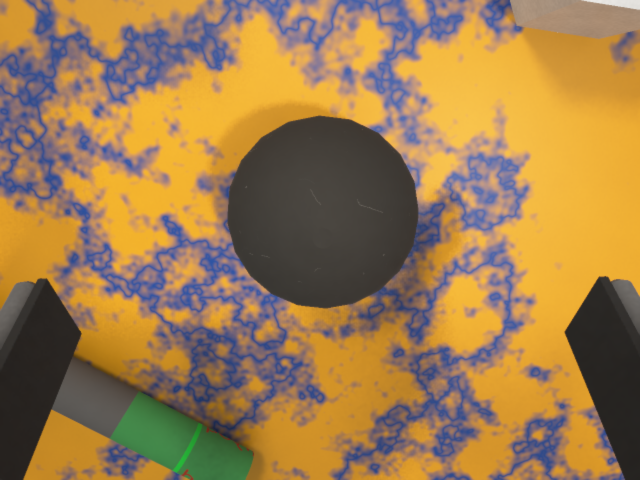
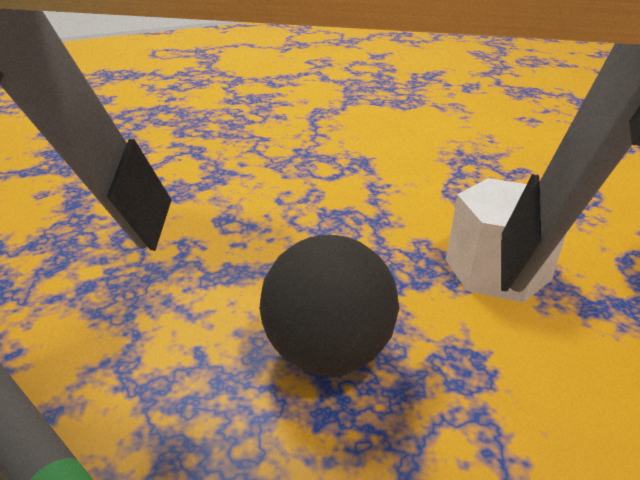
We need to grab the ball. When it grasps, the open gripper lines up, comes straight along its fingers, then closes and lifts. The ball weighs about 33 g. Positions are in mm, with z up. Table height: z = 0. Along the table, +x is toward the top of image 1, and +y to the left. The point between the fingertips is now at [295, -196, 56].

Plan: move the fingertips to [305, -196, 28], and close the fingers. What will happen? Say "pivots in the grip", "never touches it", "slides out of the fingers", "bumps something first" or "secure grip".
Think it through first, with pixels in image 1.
Open fingertips: [117, 221] and [527, 219]
Their height above the table: 28 mm
Way in: clear.
The fingers overlap it by 19 mm from their tips.
Width at the pads: 45 mm
Once gripped, the pads press on it about 15° from head-on.
Weight: about 33 g
Center of mass: [322, 213]
The pads can hold that.
Answer: secure grip

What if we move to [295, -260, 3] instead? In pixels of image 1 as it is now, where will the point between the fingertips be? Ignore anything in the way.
[538, 234]

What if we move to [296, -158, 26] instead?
[170, 253]

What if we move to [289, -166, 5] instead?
[220, 255]

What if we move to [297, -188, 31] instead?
[287, 255]

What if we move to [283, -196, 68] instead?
[322, 394]

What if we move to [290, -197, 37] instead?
[326, 290]

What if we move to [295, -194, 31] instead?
[314, 264]
